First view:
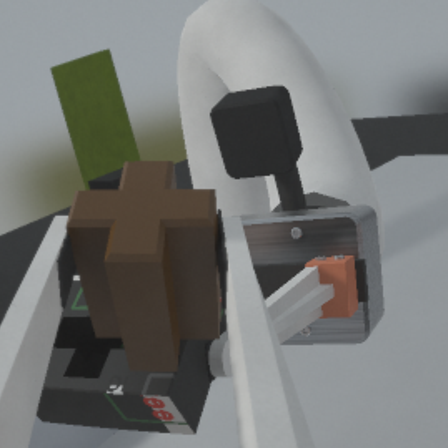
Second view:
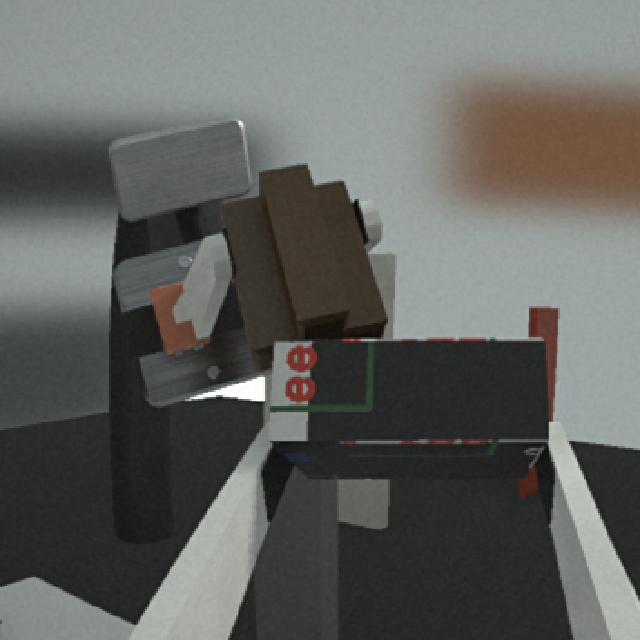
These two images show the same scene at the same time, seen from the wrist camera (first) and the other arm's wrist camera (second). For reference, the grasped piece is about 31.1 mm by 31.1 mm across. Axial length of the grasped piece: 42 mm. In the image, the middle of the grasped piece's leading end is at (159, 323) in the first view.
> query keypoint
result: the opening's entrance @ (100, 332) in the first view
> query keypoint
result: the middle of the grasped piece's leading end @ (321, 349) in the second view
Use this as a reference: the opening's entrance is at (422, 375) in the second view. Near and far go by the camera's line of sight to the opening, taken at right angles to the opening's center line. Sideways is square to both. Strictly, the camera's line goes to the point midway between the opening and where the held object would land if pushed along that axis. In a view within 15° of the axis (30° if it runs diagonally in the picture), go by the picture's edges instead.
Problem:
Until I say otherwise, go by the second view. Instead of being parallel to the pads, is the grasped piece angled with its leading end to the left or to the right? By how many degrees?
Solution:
left, 4°
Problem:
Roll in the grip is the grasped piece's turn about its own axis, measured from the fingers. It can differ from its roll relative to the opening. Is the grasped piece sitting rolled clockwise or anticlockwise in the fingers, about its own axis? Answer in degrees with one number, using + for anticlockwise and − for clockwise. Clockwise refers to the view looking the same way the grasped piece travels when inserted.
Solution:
-4
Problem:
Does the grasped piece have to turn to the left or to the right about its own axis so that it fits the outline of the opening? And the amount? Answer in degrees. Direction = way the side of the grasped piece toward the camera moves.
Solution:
left, 12°
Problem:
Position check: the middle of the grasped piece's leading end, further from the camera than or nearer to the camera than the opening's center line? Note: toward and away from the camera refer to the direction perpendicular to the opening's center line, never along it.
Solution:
further
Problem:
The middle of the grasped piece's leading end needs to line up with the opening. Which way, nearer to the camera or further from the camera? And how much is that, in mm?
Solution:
nearer, 4.9 mm
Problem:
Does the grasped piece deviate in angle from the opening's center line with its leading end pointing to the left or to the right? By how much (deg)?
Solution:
right, 17°
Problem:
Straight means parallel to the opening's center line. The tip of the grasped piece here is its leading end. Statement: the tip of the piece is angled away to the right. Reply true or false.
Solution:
true
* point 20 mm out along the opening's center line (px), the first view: (67, 285)
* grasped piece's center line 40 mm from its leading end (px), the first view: (141, 209)
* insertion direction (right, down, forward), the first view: [0.35, 0.71, 0.61]
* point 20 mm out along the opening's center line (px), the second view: (423, 291)
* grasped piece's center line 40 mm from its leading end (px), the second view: (282, 206)
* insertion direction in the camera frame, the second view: [0.01, 0.97, -0.25]
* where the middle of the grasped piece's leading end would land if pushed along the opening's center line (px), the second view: (320, 379)
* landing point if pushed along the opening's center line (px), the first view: (169, 340)
